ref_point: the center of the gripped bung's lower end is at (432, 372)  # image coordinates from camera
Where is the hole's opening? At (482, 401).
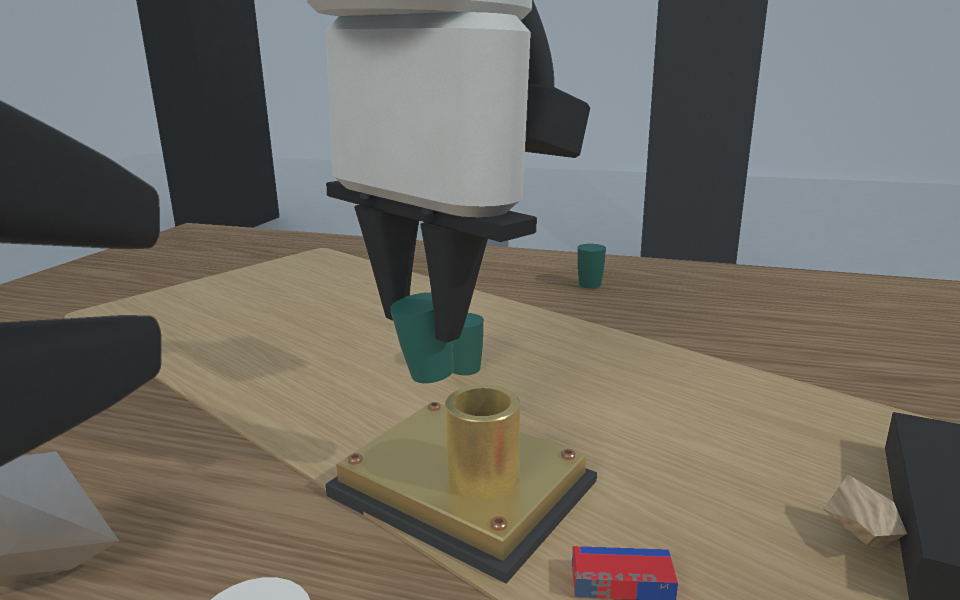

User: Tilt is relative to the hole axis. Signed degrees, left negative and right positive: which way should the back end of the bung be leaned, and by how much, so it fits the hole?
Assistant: +8°
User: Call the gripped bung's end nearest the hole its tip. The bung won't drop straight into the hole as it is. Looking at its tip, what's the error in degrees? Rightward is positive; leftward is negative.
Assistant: +8°
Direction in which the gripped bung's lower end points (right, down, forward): [0.15, 0.92, 0.36]
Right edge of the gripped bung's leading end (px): (453, 369)
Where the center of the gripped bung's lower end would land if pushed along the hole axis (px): (433, 379)
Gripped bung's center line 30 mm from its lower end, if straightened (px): (429, 303)
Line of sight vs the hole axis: 61 deg
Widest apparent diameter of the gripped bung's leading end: 43 px
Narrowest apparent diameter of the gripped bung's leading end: 19 px
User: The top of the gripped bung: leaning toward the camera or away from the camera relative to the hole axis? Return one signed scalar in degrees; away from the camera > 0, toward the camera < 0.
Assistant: -1
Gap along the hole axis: 3 mm
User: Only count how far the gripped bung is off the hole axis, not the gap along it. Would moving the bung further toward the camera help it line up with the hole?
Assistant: Yes
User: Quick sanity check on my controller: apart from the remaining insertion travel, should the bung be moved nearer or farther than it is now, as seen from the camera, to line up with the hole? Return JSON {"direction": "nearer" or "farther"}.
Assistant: {"direction": "nearer"}
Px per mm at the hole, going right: 2.6
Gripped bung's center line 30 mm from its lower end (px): (418, 304)
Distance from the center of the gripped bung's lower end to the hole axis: 27 mm
